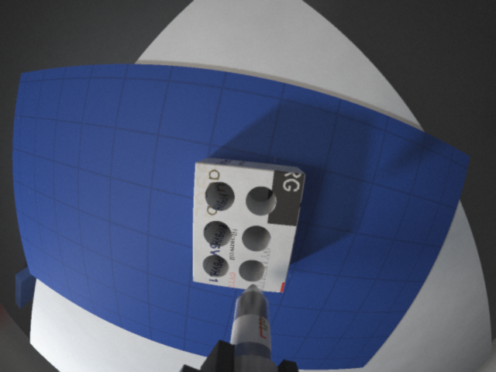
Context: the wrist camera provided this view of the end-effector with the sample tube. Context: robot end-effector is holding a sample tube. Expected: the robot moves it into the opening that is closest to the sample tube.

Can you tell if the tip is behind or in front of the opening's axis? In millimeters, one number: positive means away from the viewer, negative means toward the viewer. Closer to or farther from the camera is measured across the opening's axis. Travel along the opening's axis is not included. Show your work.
Tip at [253, 287], opening at [252, 271]
Gap along the axis ≈ 19.5 mm
Pushed straight in, it lands at [254, 270]
Its miss has a component of 1.2 px toward the viewer
Scale that way ≈ 1.17 px/mm
Offset = 1.2 / 1.17 = 1.0 mm
So: -1.0
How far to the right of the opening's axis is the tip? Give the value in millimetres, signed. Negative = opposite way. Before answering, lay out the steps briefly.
Tip at [253, 287], opening at [252, 271]
Gap along the axis ≈ 19.5 mm
Pushed straight in, it lands at [254, 270]
Its miss has a component of 2.0 px to the right
Scale that way ≈ 1.44 px/mm
Offset = 2.0 / 1.44 = 1.4 mm
So: 1.4
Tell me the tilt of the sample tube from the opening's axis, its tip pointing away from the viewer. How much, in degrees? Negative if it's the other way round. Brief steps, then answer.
Tip at [253, 287]
50 mm back along its center line: [250, 349]
If it were straight, that would be at [248, 351]
The difference has a component of 2.2 px toward the viewer
At about 1.21 px/mm, that's 2.2 / 1.21 = 1.8 mm
Its tail end leans asin(1.8 / 50) = 2° that way, so its tip points away from the viewer
So: 2
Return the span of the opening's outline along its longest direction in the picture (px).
27
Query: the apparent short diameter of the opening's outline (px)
22
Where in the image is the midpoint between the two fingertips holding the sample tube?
[248, 366]
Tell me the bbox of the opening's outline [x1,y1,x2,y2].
[238, 259, 265, 281]
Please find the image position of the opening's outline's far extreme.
[251, 281]
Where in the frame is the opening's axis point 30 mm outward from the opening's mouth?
[249, 299]
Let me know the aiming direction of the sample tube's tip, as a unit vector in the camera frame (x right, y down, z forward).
[0.04, -0.18, 0.98]
